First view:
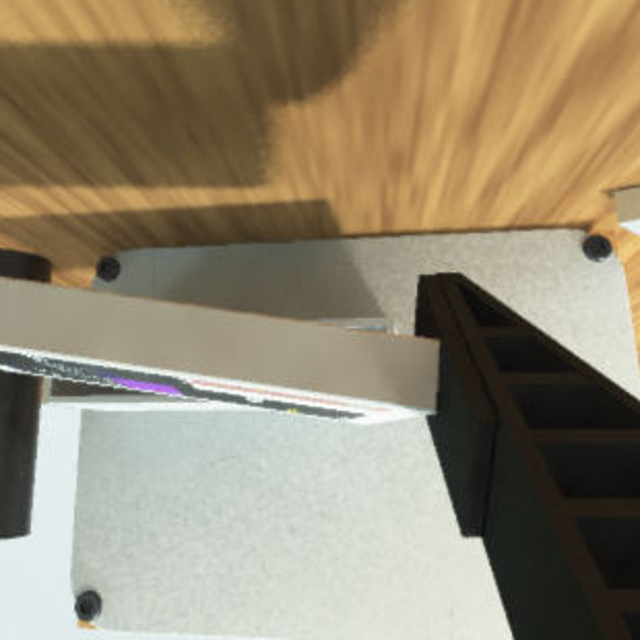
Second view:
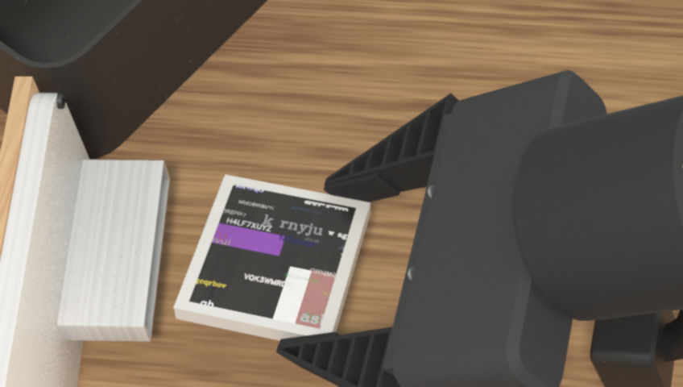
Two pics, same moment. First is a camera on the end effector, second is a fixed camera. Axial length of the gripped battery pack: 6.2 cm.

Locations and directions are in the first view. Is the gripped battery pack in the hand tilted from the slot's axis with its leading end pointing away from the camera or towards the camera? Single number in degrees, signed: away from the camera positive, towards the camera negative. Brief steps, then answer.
Leading end at (187, 374)
50 mm back along its center line: (159, 345)
If it were straight, that would be at (83, 343)
The difference has a component of 69.7 px towards the camera
At about 7.2 px/mm, that's 69.7 / 7.2 = 9.7 mm
Its rear end leans asin(9.7 / 50) = 11° that way, so its leading end points away from the camera
=> 11
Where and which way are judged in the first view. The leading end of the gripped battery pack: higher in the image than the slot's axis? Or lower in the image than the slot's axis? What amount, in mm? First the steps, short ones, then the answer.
Leading end at (187, 374), slot at (214, 361)
Gap along the axis ≈ 18.4 mm
Pushed straight in, it lands at (212, 382)
Its miss has a component of 19.9 px down in the image
Scale that way ≈ 5.0 px/mm
Offset = 19.9 / 5.0 = 4.0 mm
=> lower, 4.0 mm
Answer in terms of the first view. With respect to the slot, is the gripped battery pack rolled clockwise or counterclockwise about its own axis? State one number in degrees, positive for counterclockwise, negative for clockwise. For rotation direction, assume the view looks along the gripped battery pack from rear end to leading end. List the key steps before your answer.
Across its leading end, its midline runs from (184, 397) to (191, 352)
Matched to the slot, that would run from (187, 397) to (188, 352)
So it's rolled about 8° clockwise
=> -8
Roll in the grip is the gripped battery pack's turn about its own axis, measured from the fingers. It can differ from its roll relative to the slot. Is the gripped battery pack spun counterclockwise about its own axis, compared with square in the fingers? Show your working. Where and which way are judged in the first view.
Across its leading end, its midline runs from (184, 397) to (191, 352)
Square in the fingers, that would run from (187, 397) to (188, 352)
So it's rolled about 8° clockwise
=> no
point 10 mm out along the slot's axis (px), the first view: (201, 356)
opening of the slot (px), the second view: (157, 248)
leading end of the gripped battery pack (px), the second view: (200, 244)
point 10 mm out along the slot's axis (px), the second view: (181, 249)
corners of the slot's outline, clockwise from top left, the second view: (163, 164), (168, 180), (150, 337), (144, 324)
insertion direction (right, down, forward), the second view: [-1.00, -0.01, 0.05]
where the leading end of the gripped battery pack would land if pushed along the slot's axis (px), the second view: (155, 243)
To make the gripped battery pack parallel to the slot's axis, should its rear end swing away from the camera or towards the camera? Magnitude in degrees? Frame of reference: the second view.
away, 6°
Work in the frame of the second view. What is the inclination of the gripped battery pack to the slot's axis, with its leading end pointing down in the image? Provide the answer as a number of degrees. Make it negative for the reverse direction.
-10
